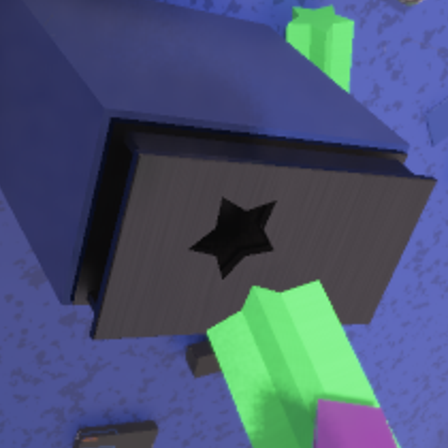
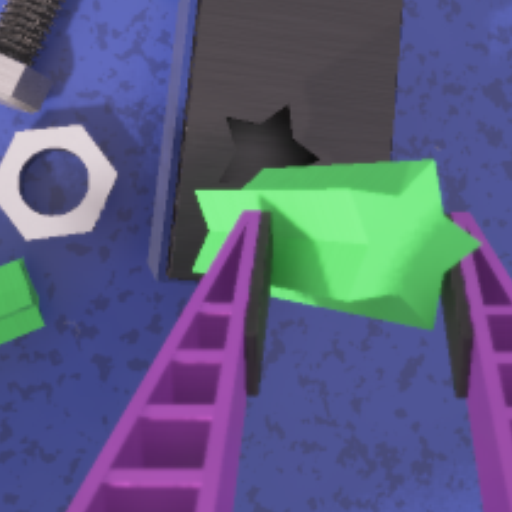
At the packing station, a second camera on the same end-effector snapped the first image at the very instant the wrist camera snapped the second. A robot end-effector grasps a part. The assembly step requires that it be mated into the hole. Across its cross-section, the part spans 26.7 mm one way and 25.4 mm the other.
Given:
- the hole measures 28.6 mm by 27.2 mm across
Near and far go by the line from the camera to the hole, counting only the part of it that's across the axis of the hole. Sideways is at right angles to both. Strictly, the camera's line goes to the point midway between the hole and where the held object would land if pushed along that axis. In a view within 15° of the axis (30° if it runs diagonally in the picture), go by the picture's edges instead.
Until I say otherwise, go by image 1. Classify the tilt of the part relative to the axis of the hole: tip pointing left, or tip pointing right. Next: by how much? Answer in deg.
12.4° right

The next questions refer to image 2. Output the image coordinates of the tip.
(243, 230)

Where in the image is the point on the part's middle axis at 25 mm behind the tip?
(297, 235)

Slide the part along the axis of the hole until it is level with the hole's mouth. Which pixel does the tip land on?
(220, 227)

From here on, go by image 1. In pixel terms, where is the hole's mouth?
(237, 236)

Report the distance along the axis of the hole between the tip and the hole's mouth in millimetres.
48 mm

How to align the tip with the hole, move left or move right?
Right

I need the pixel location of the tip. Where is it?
(267, 313)

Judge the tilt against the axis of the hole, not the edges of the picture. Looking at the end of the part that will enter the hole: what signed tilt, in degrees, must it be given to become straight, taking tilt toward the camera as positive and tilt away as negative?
-12.0°

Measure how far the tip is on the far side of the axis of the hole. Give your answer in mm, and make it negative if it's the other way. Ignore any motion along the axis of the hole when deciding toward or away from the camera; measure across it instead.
-22

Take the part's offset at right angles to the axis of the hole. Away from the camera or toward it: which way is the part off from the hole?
toward

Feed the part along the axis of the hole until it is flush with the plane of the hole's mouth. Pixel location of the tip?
(180, 200)

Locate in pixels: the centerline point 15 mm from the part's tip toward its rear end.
(292, 370)

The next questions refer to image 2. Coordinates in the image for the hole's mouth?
(266, 153)

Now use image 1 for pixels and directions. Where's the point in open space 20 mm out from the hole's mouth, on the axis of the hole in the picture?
(270, 277)

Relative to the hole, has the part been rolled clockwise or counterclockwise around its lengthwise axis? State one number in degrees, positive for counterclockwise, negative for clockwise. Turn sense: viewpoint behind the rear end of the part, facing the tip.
+4.3

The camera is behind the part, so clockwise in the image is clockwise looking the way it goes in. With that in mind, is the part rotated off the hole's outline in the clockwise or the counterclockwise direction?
It's rotated off in the counterclockwise direction.

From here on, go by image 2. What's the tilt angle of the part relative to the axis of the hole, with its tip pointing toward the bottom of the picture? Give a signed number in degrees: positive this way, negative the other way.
-1.1
